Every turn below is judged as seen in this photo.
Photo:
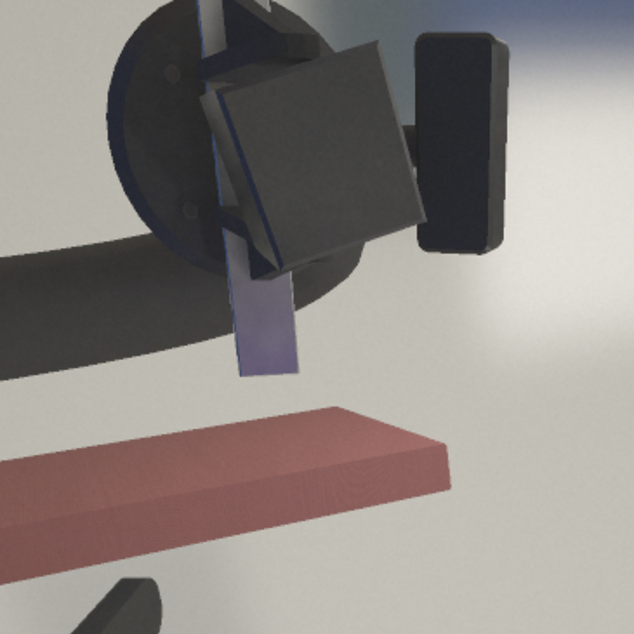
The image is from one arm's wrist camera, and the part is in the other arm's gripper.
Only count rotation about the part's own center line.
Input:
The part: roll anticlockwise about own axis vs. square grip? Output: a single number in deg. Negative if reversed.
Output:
16
